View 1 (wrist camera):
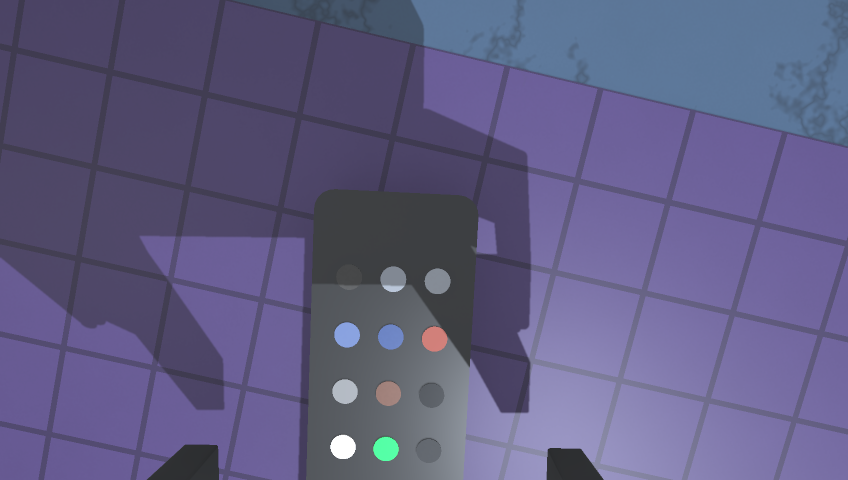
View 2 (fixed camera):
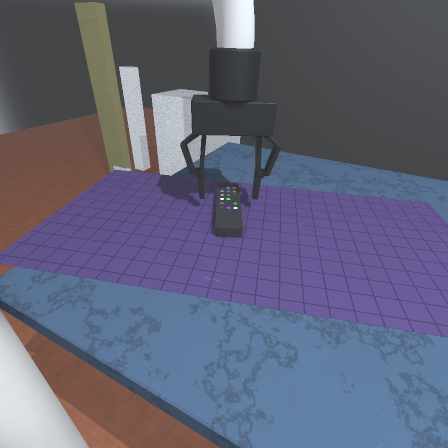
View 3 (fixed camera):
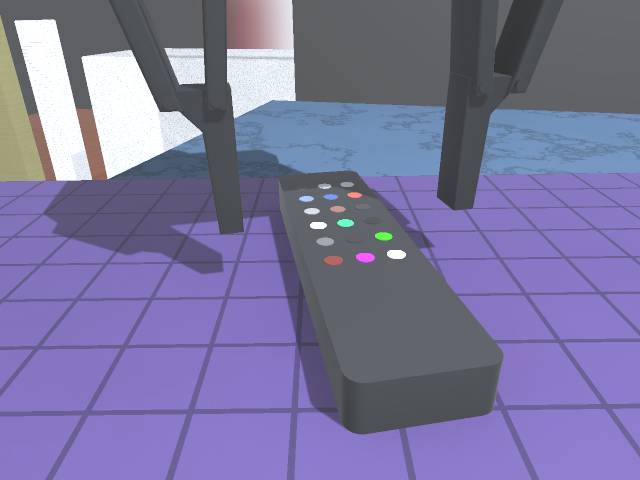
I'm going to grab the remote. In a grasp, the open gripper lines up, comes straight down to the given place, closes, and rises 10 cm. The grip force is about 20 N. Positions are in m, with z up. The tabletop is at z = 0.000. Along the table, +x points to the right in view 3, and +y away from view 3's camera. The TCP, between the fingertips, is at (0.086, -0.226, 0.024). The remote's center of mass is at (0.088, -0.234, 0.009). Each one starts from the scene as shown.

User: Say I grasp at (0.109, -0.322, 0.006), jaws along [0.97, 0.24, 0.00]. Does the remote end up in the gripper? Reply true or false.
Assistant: false

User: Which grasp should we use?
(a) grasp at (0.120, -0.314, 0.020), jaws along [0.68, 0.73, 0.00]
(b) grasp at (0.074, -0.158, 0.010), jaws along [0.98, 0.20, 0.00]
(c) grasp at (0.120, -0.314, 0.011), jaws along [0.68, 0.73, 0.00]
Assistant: (b)

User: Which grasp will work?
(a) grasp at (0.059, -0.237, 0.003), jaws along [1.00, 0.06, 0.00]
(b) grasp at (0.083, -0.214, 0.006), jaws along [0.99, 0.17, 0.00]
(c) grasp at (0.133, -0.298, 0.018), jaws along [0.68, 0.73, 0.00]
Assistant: (b)

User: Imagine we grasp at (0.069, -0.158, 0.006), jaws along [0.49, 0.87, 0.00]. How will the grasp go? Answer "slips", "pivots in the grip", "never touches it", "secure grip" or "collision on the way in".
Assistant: slips

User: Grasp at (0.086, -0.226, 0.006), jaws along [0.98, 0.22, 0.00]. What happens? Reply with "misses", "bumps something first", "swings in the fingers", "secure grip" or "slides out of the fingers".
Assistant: secure grip

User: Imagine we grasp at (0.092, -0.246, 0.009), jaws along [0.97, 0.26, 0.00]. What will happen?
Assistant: It's held firmly, and lifts cleanly.

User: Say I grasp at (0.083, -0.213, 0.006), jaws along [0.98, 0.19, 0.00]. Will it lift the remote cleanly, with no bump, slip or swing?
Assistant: Yes

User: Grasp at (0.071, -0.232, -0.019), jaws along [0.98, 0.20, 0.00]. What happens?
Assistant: A finger hits the table on the way in.
